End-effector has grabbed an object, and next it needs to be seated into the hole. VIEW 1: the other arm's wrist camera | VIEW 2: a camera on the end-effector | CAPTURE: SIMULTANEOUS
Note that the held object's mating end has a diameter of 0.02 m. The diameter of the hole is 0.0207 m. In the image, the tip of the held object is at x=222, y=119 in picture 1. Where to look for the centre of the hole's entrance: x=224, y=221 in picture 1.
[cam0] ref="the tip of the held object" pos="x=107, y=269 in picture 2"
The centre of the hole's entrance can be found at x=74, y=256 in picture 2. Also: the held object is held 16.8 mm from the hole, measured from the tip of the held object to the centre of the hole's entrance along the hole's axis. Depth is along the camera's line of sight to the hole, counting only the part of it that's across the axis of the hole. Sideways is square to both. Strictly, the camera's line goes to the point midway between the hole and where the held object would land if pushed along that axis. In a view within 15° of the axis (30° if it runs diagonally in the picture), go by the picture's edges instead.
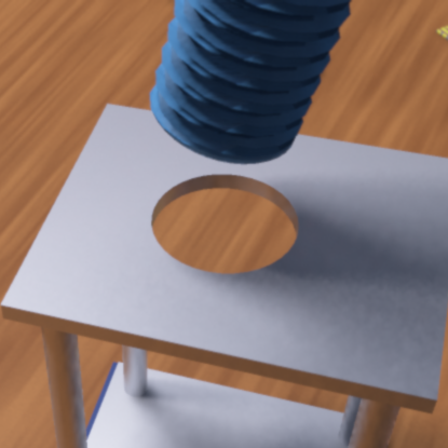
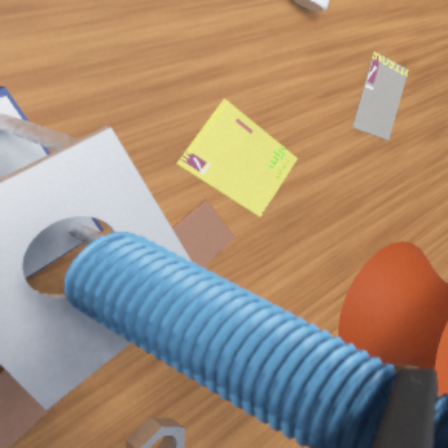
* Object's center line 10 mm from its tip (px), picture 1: x=245, y=52
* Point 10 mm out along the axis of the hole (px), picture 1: x=228, y=165
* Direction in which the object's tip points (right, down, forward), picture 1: [-0.19, 0.66, 0.73]
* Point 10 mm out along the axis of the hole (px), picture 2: x=93, y=267
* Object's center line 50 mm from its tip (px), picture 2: x=270, y=361
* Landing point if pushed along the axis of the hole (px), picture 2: x=73, y=250
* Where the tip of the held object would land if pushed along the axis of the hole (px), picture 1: x=215, y=216
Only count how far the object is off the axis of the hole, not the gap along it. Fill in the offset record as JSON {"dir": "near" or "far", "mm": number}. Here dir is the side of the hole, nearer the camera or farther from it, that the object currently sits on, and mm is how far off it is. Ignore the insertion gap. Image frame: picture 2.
{"dir": "near", "mm": 1.1}
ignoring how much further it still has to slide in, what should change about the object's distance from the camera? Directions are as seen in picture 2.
make it farther
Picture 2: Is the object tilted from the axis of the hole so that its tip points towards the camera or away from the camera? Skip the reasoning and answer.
Towards
